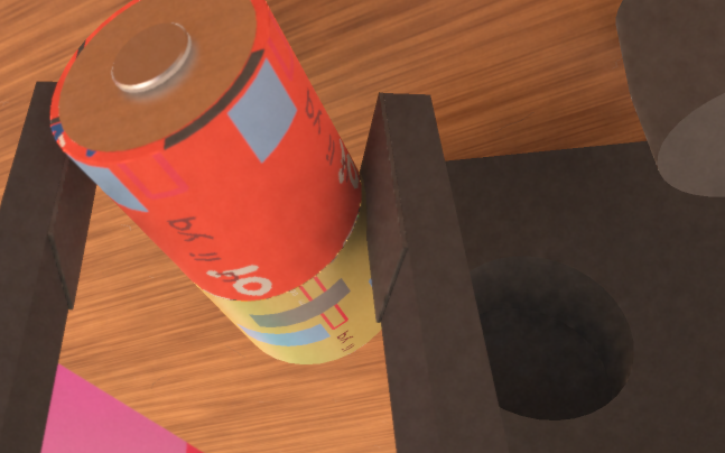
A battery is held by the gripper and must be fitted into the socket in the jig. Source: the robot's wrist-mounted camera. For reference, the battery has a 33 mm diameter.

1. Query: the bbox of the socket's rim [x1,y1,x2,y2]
[441, 256, 633, 419]
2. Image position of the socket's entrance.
(533, 331)
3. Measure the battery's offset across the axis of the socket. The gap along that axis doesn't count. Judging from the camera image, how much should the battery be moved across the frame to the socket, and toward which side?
39.7 mm toward the right
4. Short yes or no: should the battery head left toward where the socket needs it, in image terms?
No
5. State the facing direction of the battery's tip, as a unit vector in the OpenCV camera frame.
[0.45, 0.60, 0.67]
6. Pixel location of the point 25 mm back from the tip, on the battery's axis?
(263, 207)
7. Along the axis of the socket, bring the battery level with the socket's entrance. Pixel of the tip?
(327, 331)
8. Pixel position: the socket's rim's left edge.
(441, 325)
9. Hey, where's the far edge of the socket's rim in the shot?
(526, 256)
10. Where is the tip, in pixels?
(316, 279)
